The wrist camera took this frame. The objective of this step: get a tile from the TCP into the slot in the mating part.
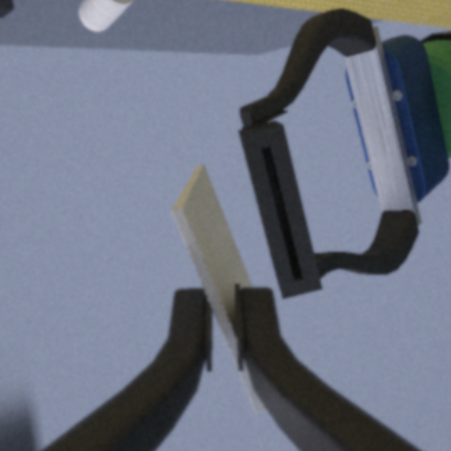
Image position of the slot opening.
(283, 215)
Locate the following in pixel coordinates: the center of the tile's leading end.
(229, 239)
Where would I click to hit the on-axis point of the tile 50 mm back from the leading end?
(221, 311)
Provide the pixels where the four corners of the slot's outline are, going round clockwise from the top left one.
(261, 148), (270, 146), (303, 278), (294, 280)
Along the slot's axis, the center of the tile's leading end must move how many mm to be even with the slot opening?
Unclear from nearly end-on: about 21 to 41 mm. A look from the side would help.
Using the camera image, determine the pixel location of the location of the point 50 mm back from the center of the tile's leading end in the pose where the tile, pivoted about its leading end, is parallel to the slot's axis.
(234, 304)
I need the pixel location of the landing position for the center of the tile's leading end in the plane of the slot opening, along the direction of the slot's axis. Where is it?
(228, 219)
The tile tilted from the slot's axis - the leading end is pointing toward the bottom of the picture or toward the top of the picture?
up
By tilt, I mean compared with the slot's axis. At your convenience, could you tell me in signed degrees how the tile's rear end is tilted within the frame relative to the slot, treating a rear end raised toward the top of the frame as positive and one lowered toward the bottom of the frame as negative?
-2°
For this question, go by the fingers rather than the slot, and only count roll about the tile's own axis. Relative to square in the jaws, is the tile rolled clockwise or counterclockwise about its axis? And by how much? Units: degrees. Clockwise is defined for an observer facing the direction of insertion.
counterclockwise, 20°
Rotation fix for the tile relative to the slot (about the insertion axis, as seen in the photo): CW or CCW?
CW
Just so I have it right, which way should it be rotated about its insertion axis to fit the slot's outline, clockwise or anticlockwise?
Clockwise
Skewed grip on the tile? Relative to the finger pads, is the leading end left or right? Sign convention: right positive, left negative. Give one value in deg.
3
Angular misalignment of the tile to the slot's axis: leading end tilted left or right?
right
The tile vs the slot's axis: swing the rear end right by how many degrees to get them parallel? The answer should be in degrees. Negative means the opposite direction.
3
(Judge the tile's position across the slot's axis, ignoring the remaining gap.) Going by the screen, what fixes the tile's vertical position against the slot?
Bring it higher
